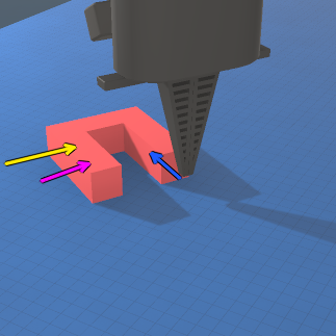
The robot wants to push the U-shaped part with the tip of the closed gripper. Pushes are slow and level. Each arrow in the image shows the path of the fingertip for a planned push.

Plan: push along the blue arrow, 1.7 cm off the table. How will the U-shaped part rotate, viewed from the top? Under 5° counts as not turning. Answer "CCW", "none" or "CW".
CCW
